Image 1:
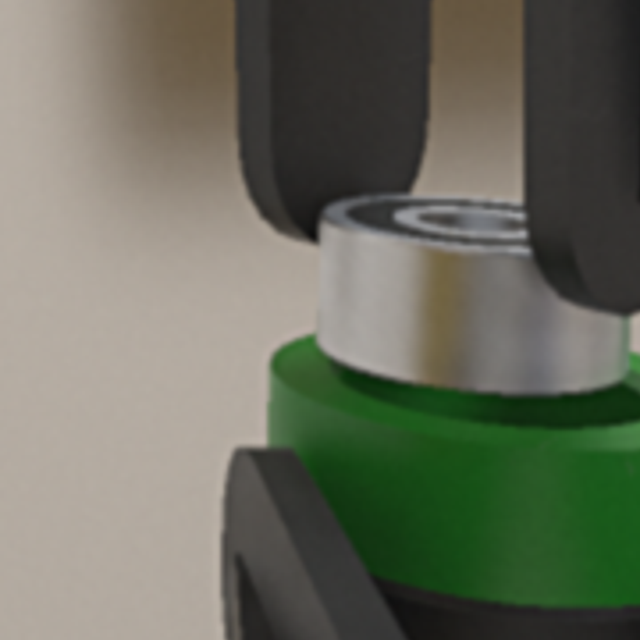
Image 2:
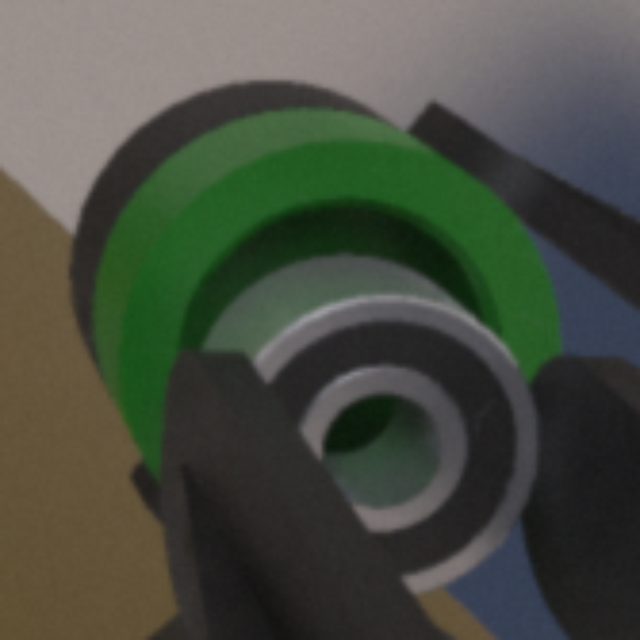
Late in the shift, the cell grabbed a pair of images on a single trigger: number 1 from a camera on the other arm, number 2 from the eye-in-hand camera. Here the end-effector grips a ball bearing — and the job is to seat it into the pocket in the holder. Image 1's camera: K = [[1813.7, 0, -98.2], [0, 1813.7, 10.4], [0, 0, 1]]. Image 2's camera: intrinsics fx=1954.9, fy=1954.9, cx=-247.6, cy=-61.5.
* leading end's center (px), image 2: (339, 400)
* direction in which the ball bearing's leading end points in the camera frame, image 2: [-0.01, -0.13, 0.99]
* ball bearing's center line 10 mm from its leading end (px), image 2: (381, 450)
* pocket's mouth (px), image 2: (339, 356)
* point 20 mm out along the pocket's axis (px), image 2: (428, 455)
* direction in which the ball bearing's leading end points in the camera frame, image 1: [-0.02, 1.00, 0.08]
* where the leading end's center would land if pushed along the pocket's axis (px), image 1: (467, 382)
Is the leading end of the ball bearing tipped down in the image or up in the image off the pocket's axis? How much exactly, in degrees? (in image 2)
0 degrees
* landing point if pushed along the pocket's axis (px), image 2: (329, 388)
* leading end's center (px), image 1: (468, 349)
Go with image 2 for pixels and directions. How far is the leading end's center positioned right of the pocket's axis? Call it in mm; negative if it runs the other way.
-0.7
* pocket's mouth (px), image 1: (495, 379)
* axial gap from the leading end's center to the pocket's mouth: 2.6 mm
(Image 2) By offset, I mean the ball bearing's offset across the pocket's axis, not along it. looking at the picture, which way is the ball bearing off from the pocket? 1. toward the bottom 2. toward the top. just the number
1
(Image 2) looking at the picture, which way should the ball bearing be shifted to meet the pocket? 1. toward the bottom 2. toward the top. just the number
2
